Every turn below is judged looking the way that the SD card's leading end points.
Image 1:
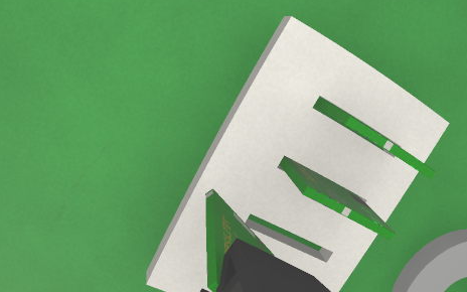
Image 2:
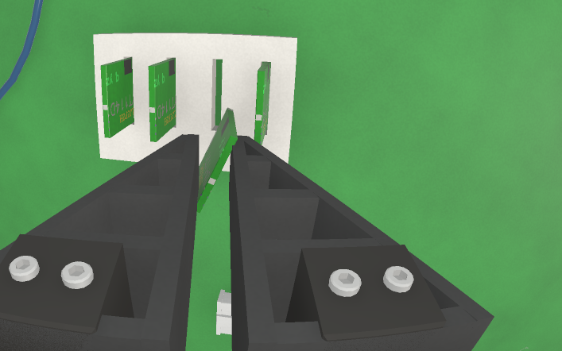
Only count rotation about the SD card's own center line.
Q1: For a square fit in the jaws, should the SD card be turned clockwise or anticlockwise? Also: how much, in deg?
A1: anticlockwise, 23 degrees
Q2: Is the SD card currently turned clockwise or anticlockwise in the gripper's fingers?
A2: clockwise
